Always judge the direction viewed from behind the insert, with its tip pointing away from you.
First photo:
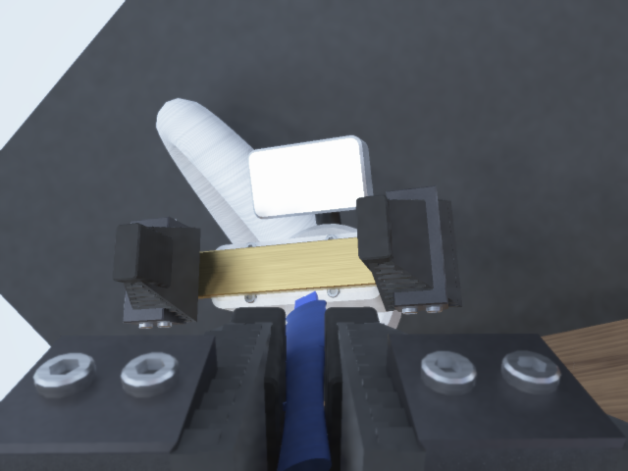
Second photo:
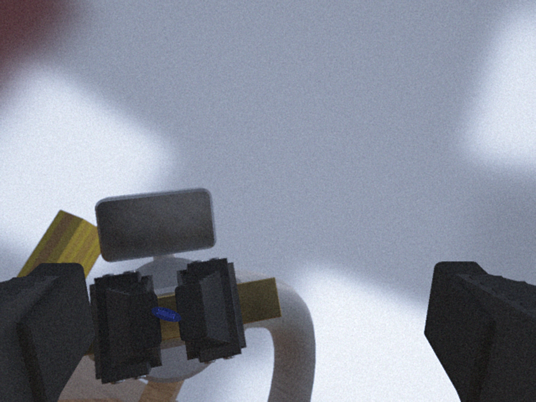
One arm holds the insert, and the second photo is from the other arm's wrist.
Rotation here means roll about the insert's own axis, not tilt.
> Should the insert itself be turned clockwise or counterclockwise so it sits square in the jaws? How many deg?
28° clockwise

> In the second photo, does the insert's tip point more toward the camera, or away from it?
toward
